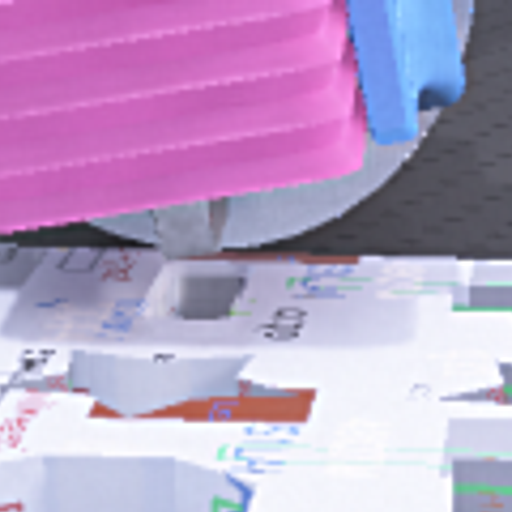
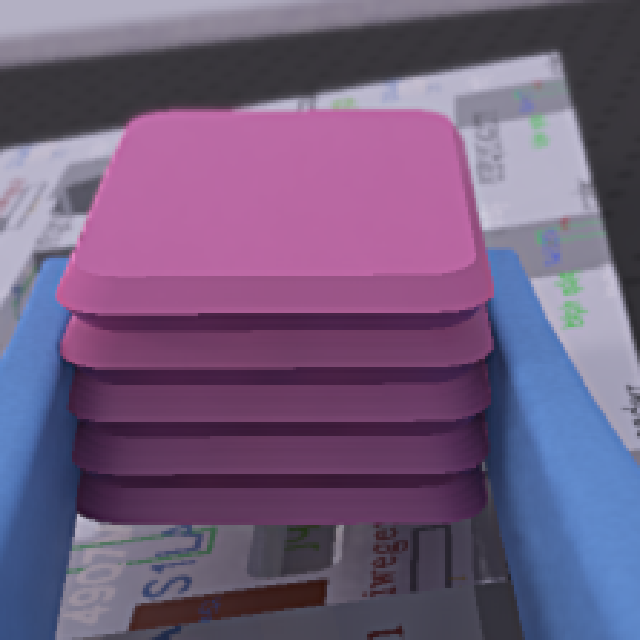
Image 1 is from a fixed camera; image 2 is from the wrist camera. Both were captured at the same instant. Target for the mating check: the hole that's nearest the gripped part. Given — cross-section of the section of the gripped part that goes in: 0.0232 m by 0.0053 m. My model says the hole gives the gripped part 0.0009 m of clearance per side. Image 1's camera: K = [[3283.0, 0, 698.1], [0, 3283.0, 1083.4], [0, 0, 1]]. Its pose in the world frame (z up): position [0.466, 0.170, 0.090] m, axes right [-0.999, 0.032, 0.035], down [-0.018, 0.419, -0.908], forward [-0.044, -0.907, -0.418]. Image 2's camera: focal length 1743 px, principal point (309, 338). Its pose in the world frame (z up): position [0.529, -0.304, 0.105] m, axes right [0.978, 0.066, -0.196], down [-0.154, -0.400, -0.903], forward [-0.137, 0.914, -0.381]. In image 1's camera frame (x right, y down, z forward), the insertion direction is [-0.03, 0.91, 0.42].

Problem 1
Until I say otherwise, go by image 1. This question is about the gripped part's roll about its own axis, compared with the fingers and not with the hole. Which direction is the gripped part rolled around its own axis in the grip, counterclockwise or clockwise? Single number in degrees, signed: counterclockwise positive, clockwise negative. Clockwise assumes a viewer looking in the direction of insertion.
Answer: -3
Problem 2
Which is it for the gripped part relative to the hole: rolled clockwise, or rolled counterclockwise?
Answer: Counterclockwise
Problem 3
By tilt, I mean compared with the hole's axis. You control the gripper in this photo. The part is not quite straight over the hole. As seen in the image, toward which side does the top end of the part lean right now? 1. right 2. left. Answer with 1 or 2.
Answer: 2
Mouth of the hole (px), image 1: (197, 290)
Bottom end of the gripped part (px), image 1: (197, 235)
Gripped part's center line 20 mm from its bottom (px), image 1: (153, 22)
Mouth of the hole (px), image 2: (301, 504)
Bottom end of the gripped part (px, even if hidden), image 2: (289, 458)
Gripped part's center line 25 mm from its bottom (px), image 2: (283, 217)
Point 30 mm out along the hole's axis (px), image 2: (237, 223)
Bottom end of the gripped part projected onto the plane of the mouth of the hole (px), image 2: (299, 504)
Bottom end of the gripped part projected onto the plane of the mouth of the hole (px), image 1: (199, 290)
